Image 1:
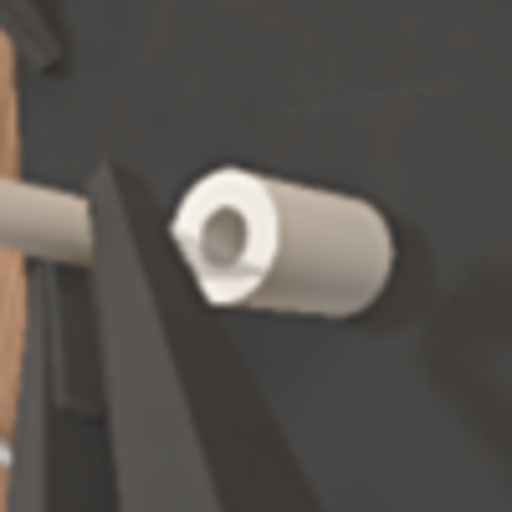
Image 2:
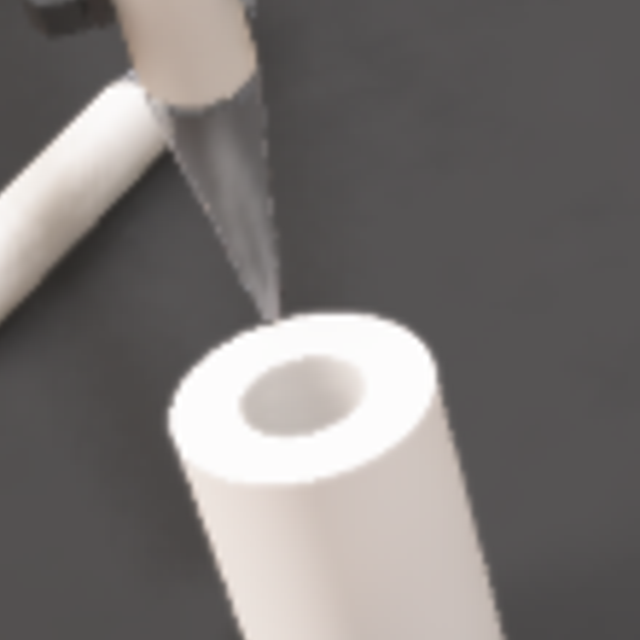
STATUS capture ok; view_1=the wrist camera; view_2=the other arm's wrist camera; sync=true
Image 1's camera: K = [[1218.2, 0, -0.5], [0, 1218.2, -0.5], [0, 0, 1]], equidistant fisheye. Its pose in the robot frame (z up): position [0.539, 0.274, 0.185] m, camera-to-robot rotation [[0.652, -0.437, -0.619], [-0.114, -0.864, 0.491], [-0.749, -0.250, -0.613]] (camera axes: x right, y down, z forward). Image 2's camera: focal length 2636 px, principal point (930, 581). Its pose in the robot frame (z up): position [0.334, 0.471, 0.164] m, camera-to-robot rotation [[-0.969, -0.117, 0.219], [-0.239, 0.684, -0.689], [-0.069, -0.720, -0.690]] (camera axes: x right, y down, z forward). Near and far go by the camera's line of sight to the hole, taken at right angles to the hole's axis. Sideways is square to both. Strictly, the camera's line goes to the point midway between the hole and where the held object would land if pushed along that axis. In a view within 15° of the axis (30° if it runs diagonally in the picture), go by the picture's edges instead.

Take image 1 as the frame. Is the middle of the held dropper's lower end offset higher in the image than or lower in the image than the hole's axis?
lower
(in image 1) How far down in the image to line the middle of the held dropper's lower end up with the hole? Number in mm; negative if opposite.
-4.6
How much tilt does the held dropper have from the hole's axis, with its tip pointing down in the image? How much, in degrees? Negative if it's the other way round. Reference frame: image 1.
2.5
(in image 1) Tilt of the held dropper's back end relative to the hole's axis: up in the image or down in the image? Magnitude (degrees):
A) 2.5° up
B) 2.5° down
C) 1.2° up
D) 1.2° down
A
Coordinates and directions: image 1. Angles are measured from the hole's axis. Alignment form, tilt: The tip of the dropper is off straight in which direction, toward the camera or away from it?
The tip is off straight by 4.5° toward the camera.
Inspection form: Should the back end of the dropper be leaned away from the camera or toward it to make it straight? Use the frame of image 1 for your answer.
The back end should be leaned 4.5° toward the camera.
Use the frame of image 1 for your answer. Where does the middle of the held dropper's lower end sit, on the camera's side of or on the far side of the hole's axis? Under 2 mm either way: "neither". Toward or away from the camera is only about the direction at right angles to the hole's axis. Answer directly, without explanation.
camera's side
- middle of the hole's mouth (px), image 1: (223, 236)
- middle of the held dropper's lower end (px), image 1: (257, 272)
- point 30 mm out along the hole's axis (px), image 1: (91, 212)
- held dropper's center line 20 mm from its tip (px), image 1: (164, 251)
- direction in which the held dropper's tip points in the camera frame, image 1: [0.79, 0.29, 0.54]
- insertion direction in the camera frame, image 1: [0.75, 0.25, 0.61]
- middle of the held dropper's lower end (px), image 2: (272, 313)
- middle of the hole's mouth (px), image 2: (303, 395)
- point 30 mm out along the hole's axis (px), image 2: (204, 71)
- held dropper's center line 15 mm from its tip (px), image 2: (228, 169)
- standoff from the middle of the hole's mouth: 1.3 mm
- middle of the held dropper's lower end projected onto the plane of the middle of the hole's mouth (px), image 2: (276, 326)
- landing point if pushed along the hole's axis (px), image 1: (262, 272)
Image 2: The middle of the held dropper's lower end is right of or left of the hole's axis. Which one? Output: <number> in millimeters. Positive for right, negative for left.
-0.4
